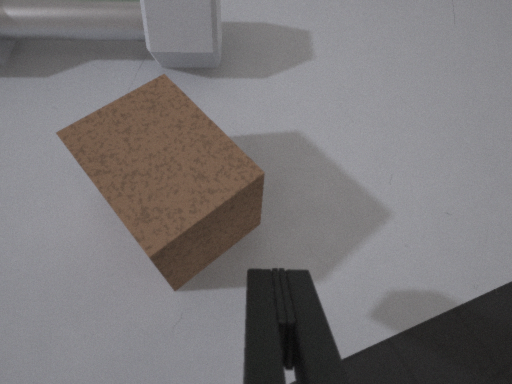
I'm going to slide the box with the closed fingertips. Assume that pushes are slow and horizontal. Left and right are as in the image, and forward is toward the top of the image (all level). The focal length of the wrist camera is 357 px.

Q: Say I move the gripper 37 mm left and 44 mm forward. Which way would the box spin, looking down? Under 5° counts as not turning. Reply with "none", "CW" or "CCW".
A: none

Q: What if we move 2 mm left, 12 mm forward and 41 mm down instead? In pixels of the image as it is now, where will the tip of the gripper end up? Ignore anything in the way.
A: (265, 282)

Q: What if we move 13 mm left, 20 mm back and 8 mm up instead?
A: (241, 342)

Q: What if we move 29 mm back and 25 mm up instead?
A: (287, 376)

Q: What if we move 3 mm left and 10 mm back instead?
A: (270, 315)

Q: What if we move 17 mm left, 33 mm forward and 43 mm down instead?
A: (235, 243)

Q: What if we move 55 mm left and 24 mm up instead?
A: (101, 267)

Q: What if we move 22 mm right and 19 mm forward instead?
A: (331, 239)

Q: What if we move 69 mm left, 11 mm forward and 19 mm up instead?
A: (71, 237)
